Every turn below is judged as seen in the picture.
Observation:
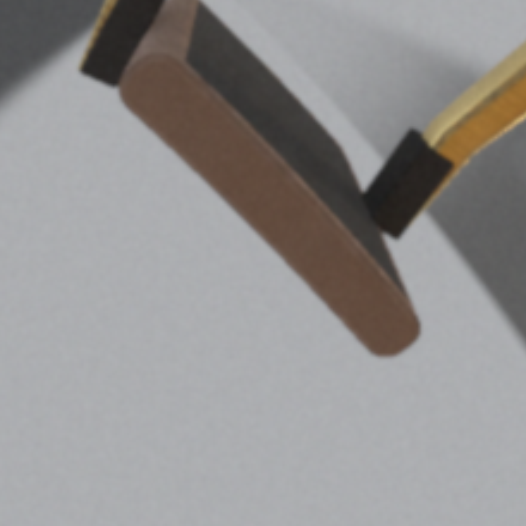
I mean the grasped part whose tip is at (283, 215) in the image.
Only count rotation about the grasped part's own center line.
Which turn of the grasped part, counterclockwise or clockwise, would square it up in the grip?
Counterclockwise
